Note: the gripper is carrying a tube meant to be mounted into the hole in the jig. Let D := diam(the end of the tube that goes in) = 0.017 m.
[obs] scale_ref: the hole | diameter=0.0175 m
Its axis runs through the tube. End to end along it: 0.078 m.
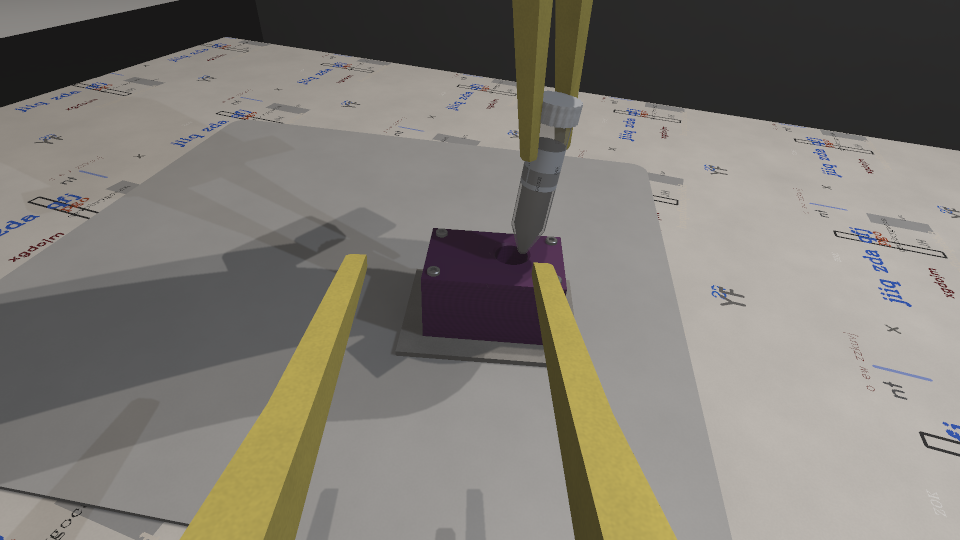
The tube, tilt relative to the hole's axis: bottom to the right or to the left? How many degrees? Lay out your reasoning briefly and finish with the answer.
Bottom at [522, 251]
50 mm back along its center line: [543, 160]
If it were straight, that would be at [533, 161]
The difference has a component of 10.2 px to the right
At about 2.23 px/mm, that's 10.2 / 2.23 = 4.6 mm
Its upper end leans asin(4.6 / 50) = 5° that way, so its bottom points to the left
Final answer: Left, 5 deg
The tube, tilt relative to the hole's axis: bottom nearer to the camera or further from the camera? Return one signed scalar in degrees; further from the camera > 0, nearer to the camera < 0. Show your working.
Bottom at [522, 251]
50 mm back along its center line: [543, 160]
If it were straight, that would be at [533, 161]
The difference has a component of 2.9 px further from the camera
At about 0.97 px/mm, that's 2.9 / 0.97 = 3.0 mm
Its upper end leans asin(3.0 / 50) = 3° that way, so its bottom points nearer to the camera
Final answer: -3
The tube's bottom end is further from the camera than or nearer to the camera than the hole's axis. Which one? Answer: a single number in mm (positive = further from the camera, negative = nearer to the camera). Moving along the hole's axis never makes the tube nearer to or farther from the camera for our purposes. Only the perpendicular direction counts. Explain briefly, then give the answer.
Bottom at [522, 251], hole at [511, 253]
Gap along the axis ≈ 5.7 mm
Pushed straight in, it lands at [521, 260]
Its miss has a component of 6.3 px nearer to the camera
Scale that way ≈ 1.13 px/mm
Offset = 6.3 / 1.13 = 5.6 mm
Final answer: -5.6
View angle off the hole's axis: 54 deg
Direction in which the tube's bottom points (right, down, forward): [-0.15, 0.80, 0.58]
